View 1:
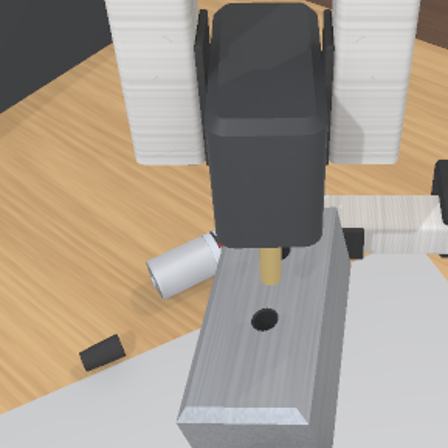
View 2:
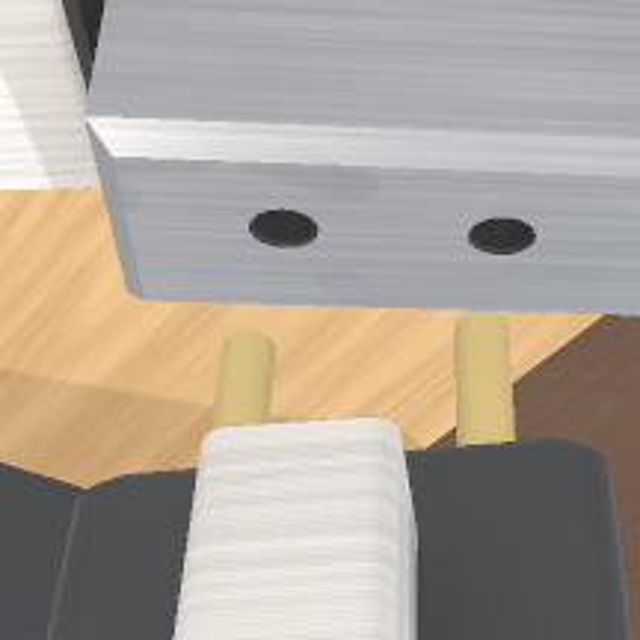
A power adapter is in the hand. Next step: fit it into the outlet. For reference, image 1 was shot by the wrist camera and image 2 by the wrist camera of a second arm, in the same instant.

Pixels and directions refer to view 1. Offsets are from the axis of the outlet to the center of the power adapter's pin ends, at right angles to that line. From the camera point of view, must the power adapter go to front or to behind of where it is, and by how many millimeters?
To front, 1 mm

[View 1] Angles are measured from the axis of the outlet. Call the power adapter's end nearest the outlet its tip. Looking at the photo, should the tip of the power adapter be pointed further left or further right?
It should be pointed further right.

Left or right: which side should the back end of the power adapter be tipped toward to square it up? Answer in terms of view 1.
Left

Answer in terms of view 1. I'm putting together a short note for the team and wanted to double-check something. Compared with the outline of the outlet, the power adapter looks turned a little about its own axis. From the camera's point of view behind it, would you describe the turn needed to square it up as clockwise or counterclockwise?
Clockwise

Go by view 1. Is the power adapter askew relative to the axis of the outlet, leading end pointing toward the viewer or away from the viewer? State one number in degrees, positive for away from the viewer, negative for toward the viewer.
5

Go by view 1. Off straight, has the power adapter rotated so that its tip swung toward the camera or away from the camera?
Away from the camera
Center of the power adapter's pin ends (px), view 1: (270, 242)
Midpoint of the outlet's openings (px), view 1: (271, 284)
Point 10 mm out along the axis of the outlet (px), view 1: (260, 254)
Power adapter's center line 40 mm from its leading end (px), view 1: (266, 94)
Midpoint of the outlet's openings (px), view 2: (393, 232)
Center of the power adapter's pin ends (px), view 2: (365, 334)
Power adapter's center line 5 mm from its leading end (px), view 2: (363, 380)
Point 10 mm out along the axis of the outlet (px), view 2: (390, 332)
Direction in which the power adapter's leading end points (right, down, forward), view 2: [-0.05, -0.68, 0.73]
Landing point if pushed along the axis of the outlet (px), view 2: (370, 218)
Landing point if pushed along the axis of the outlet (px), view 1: (282, 276)

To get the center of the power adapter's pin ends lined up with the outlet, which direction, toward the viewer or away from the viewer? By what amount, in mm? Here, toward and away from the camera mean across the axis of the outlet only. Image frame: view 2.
Away, 2 mm
